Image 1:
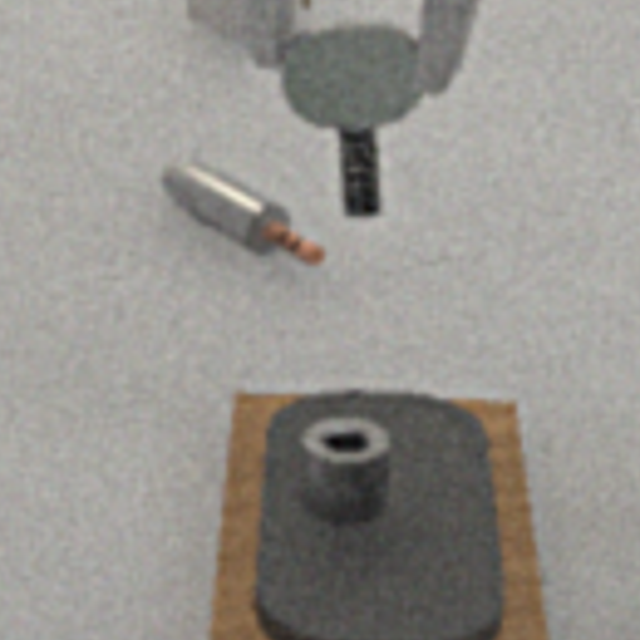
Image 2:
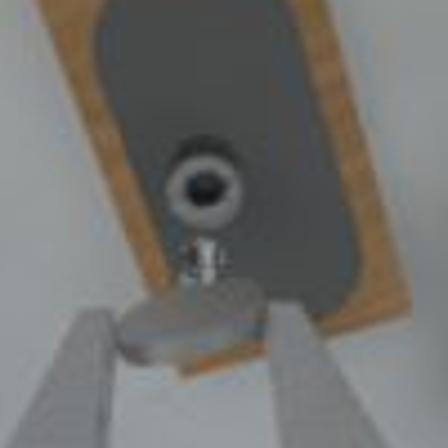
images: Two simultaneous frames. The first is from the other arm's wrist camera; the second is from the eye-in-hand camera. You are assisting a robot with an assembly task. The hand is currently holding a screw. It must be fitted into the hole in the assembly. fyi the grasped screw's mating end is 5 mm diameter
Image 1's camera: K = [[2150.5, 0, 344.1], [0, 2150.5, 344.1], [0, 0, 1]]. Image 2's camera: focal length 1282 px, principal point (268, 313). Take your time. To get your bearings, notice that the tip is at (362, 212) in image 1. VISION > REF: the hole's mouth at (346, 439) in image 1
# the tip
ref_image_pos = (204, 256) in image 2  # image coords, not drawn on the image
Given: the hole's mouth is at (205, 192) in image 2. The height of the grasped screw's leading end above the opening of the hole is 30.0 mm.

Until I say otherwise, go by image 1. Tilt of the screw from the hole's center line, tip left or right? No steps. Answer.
Right
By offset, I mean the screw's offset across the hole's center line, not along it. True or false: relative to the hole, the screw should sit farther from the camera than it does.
False
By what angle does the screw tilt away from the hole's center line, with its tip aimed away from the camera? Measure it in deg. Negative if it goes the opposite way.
-2
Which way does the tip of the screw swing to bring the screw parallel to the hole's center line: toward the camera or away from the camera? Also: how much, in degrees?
Away, 2°
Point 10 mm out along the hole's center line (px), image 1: (349, 369)
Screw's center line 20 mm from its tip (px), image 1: (352, 55)
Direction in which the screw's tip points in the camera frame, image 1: [0.06, 0.90, 0.43]
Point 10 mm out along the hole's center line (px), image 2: (205, 218)
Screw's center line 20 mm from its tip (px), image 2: (187, 332)
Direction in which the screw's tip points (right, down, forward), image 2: [0.05, -0.46, 0.89]
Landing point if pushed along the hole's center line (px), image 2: (204, 170)
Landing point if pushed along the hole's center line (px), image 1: (353, 427)
